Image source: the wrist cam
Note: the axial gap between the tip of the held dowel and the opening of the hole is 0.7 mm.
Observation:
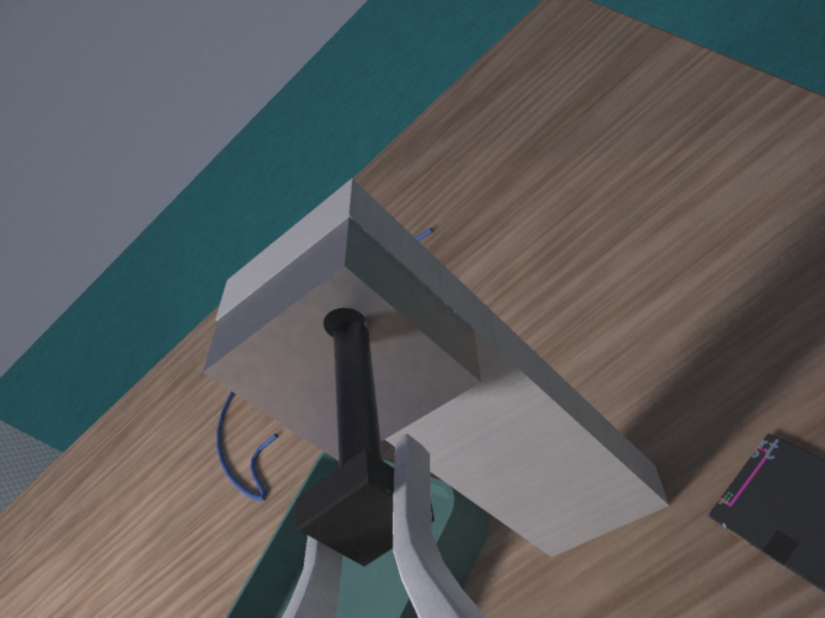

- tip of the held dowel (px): (351, 335)
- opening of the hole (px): (345, 324)
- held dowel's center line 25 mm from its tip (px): (357, 410)
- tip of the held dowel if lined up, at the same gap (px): (345, 326)
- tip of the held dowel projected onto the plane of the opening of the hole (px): (351, 333)
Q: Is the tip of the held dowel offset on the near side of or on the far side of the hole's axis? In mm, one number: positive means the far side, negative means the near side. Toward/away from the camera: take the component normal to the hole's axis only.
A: 2.7
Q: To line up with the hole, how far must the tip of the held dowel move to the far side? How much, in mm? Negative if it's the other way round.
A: -2.7
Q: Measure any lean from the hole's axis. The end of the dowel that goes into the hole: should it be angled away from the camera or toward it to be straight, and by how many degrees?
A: Toward the camera, 5°
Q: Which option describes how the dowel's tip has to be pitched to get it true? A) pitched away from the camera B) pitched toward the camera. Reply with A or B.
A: B
